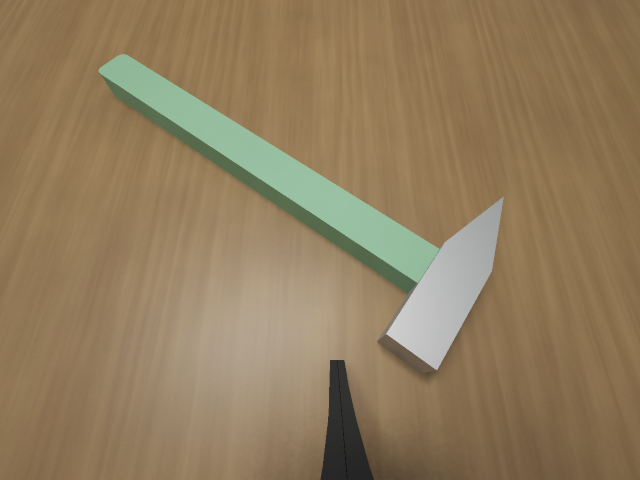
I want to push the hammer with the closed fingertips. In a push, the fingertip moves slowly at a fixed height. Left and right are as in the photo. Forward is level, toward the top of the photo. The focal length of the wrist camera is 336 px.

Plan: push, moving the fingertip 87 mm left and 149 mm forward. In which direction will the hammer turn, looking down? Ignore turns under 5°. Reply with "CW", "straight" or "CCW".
CW

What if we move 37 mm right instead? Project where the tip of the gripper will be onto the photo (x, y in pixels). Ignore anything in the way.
(430, 370)

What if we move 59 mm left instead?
(185, 369)
